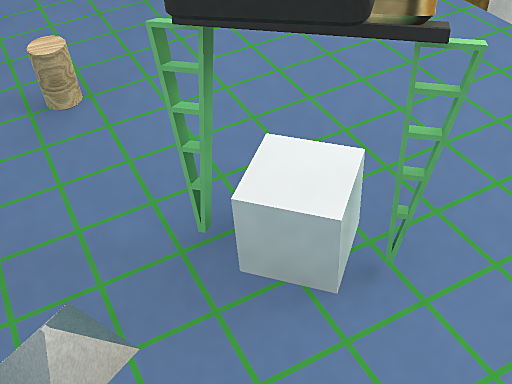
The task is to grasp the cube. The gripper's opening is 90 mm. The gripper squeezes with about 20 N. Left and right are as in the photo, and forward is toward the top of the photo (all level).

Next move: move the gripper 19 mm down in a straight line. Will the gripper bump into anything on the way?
Yes.
